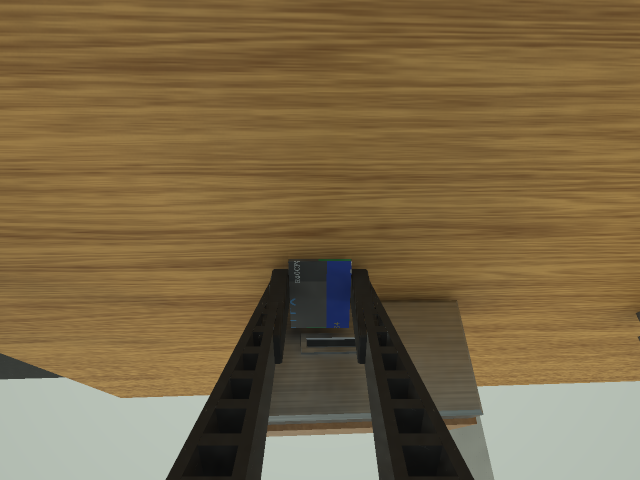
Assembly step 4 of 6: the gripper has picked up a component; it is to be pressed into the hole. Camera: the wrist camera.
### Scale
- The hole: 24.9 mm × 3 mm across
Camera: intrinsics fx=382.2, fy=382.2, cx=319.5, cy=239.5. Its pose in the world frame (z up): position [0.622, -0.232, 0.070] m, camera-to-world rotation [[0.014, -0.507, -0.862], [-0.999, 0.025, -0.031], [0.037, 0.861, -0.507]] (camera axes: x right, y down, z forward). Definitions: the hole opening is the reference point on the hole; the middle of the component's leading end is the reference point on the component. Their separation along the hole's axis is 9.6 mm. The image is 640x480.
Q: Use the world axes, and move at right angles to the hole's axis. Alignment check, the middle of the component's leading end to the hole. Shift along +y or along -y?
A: -y

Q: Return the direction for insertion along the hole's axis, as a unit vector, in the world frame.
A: [-1.00, 0.07, 0.00]

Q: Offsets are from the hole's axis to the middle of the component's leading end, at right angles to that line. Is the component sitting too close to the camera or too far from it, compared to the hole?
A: Too far

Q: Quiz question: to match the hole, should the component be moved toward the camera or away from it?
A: Toward it

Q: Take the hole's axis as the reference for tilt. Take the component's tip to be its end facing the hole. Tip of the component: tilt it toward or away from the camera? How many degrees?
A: Away, 30°

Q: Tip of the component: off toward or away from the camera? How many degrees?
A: Toward, 30°

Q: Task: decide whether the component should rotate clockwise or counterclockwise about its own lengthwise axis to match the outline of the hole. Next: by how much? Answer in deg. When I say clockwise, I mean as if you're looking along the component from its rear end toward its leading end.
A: counterclockwise, 4°

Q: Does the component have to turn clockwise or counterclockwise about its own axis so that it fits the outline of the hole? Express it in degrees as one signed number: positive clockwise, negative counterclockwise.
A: -4

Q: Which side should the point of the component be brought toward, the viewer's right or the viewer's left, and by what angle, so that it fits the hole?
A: The viewer's left, 15°

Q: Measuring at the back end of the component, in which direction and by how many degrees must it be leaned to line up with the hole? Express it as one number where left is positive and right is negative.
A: -15°

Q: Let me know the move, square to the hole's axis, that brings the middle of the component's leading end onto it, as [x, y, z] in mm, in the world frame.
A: [-0.6, -7.6, 4.0]

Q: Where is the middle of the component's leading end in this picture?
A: (320,326)

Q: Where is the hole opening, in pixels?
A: (335,342)

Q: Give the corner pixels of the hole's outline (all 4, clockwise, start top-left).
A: (307,339), (363,338), (364,345), (307,346)

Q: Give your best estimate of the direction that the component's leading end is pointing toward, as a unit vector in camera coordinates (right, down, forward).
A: [0.00, 0.89, 0.45]

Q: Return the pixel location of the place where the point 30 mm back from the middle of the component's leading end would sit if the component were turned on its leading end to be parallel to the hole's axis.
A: (327,299)

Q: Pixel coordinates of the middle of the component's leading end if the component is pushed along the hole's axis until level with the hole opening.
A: (318,333)

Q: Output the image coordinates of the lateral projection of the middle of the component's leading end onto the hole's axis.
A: (338,335)
